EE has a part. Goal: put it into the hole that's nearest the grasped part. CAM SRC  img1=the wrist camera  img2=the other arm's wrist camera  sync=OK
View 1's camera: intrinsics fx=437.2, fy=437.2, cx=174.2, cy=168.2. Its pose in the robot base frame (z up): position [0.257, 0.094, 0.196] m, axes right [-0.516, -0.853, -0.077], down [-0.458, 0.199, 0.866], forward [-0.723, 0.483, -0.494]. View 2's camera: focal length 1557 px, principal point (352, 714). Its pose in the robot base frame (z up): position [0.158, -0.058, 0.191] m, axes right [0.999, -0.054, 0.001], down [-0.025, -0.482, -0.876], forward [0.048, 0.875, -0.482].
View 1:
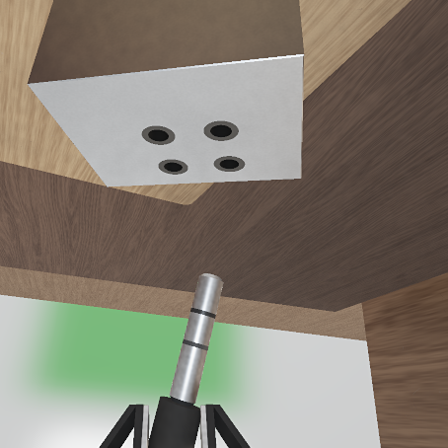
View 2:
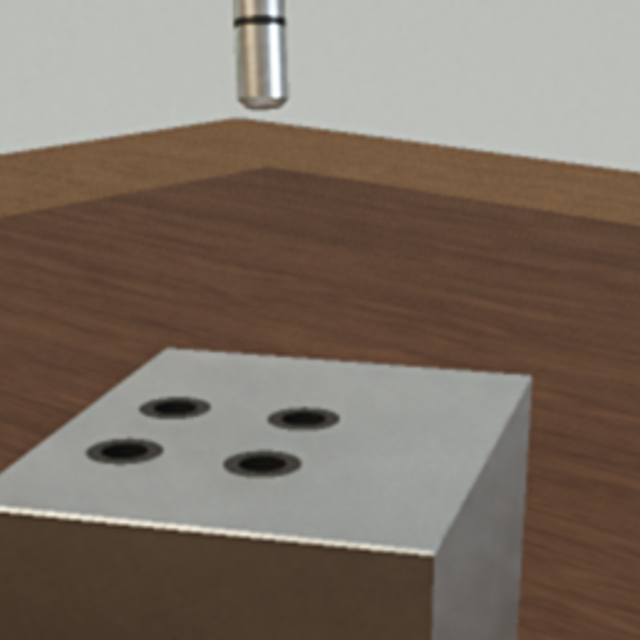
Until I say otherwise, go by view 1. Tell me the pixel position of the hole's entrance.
(221, 131)

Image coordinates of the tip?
(212, 275)

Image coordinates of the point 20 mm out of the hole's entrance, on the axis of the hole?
(219, 188)

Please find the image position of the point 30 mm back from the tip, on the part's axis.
(181, 403)

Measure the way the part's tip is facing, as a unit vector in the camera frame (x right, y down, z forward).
[0.27, -0.90, 0.35]

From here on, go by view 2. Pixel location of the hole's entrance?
(262, 464)

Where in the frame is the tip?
(263, 107)

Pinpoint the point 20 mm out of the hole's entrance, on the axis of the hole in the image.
(258, 317)

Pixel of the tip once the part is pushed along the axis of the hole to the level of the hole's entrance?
(272, 462)

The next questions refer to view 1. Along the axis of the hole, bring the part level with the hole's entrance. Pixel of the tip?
(217, 129)

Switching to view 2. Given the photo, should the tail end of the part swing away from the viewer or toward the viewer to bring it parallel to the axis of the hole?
toward

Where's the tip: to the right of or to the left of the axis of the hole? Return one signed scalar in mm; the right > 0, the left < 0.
1.3

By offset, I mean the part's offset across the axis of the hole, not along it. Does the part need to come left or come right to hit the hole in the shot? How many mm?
Left, 1.3 mm

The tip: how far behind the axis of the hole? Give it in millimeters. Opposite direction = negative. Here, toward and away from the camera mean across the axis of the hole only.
0.6

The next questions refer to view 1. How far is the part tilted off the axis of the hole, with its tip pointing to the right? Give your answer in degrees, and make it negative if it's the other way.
12

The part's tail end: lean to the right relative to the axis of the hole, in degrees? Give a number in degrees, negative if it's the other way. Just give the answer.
-12
